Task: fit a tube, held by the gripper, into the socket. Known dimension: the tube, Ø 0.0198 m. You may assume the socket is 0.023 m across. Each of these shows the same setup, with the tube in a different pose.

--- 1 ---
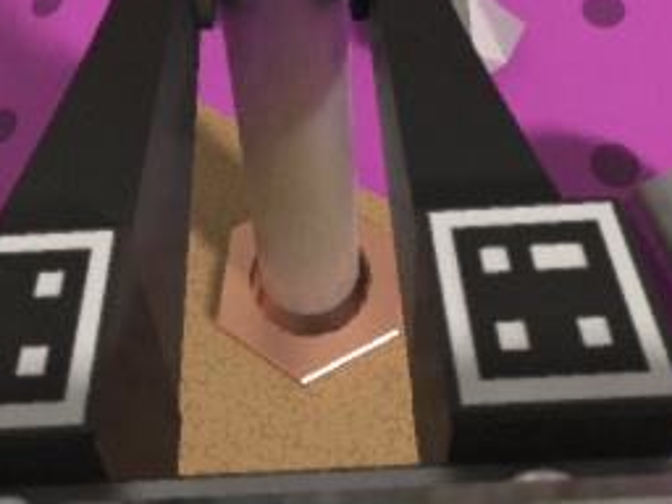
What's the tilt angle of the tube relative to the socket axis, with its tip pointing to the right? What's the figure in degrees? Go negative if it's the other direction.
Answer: 0

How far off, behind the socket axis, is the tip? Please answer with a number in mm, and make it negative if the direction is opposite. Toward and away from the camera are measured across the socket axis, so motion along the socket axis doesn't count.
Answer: 0
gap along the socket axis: 4 mm

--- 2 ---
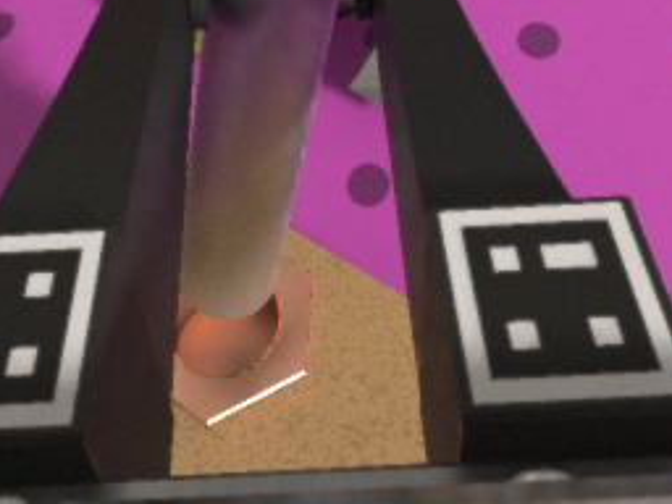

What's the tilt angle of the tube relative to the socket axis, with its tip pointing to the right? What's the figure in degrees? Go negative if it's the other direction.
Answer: -12

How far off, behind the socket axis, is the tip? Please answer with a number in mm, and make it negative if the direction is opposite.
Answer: 1
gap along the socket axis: 13 mm

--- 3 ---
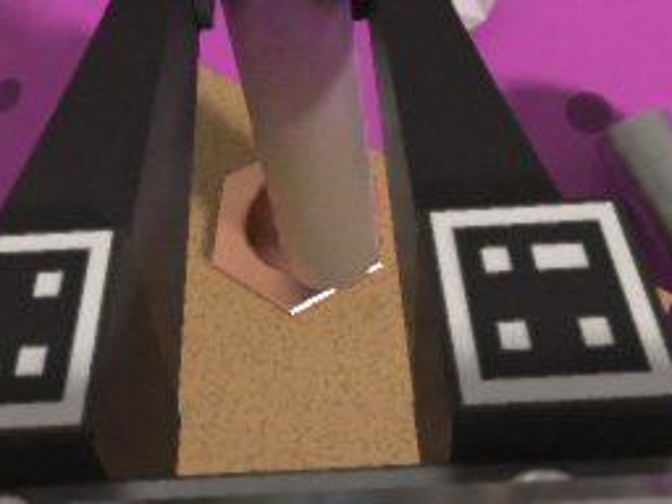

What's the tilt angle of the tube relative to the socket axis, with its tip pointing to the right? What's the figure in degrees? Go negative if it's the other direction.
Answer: 2

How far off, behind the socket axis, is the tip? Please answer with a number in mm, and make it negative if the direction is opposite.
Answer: -9
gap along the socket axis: 5 mm

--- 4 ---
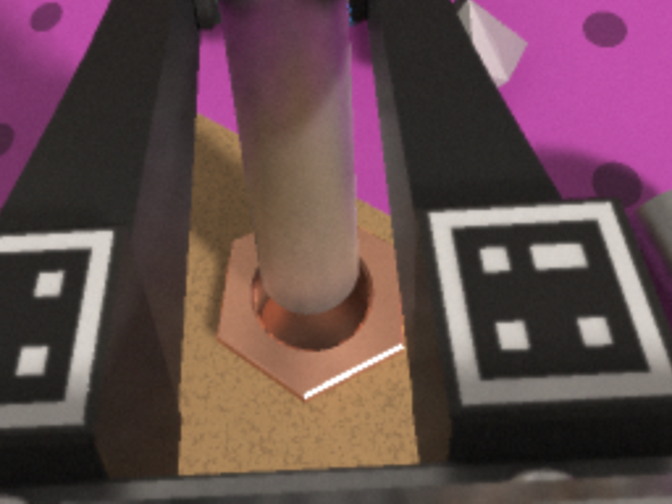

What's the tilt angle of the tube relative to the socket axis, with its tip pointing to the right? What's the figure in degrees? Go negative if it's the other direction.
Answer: 1

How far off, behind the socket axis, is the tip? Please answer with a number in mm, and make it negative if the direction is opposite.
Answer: 3
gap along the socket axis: 4 mm

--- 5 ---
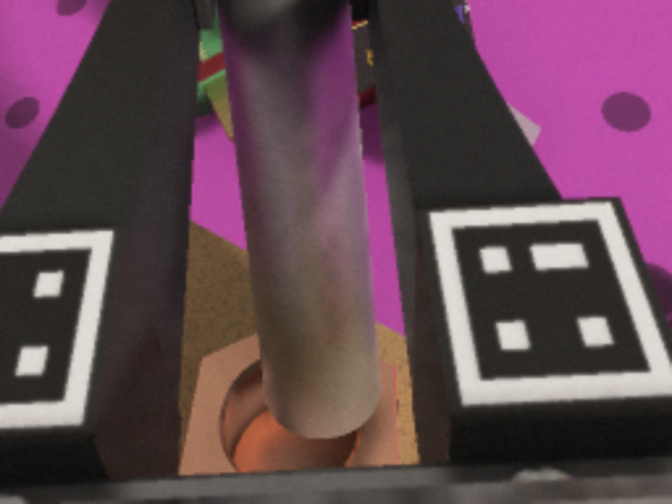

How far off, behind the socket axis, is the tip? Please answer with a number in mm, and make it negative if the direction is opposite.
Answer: 2
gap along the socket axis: 4 mm

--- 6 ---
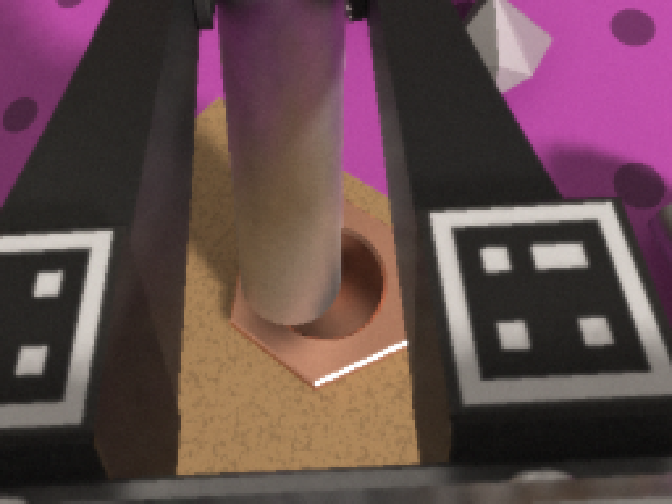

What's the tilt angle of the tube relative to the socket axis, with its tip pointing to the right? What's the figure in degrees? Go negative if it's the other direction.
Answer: -1

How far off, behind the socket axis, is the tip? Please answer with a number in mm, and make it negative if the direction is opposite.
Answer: -1
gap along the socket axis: 3 mm

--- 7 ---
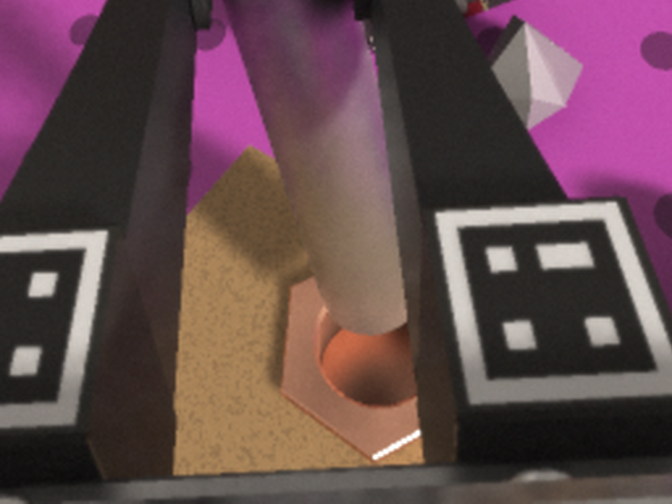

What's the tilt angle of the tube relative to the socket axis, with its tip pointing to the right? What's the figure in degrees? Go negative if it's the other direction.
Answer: 9

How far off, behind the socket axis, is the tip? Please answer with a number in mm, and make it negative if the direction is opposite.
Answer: 5
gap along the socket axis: 10 mm

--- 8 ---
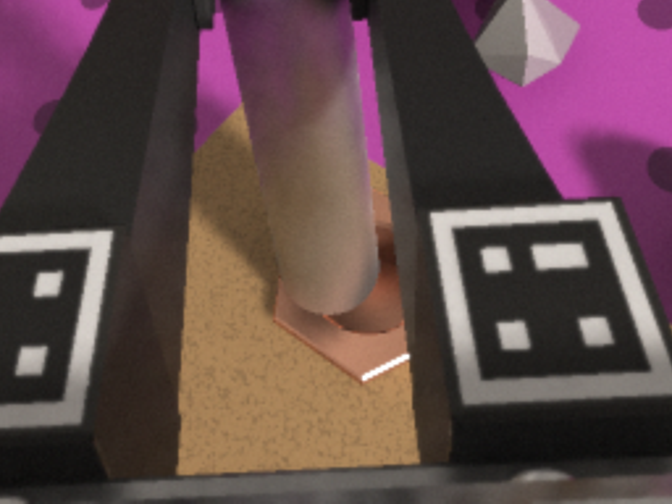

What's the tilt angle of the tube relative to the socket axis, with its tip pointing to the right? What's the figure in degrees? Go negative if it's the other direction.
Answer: 2

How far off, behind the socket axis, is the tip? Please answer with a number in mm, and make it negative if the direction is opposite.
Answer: 0
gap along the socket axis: 4 mm
